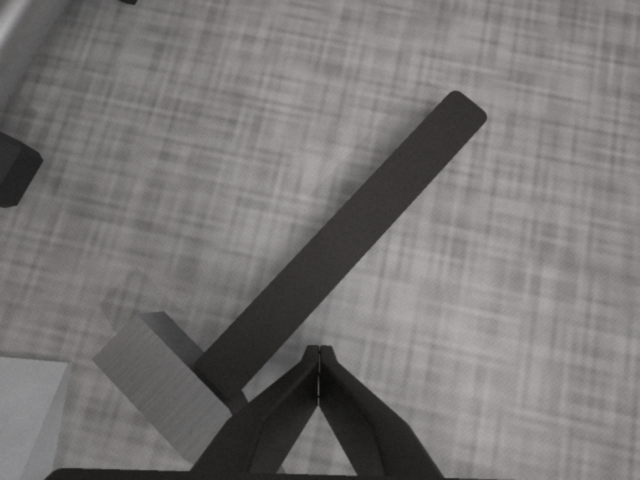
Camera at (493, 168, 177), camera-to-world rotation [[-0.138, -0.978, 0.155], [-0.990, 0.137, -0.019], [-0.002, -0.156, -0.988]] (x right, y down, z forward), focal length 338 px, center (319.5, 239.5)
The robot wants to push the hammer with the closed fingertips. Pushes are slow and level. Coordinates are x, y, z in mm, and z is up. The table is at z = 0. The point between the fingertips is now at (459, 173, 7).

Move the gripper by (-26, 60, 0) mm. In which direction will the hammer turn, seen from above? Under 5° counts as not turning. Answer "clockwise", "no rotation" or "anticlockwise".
clockwise

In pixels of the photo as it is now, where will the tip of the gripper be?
(199, 443)

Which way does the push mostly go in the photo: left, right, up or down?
left

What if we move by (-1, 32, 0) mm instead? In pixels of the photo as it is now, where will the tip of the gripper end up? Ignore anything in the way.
(252, 378)
